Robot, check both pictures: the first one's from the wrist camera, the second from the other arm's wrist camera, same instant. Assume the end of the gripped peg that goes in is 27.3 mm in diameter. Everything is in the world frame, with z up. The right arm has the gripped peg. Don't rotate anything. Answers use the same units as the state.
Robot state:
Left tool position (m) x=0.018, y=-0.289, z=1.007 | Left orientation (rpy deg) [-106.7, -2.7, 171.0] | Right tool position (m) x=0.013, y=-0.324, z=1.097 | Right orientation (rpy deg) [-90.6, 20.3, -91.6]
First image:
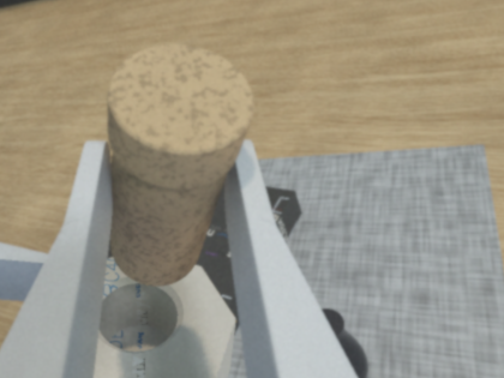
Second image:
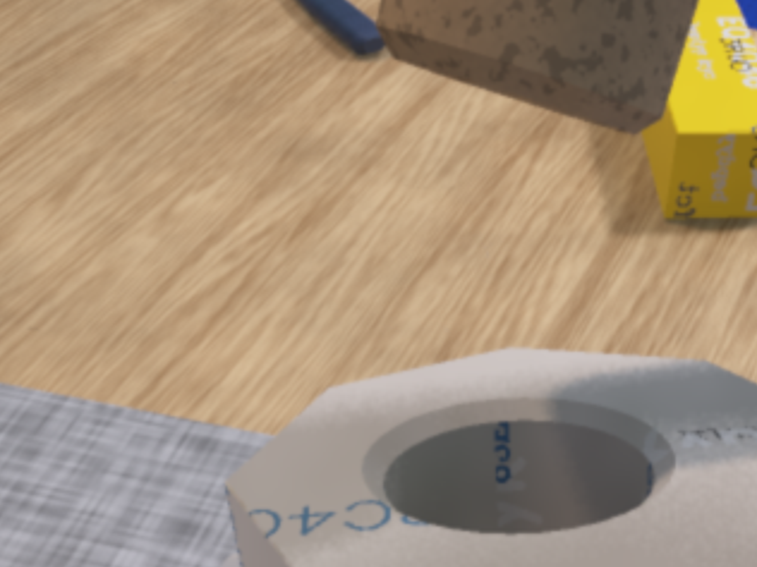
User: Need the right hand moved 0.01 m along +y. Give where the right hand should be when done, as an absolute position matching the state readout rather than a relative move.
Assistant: x=0.013, y=-0.314, z=1.097
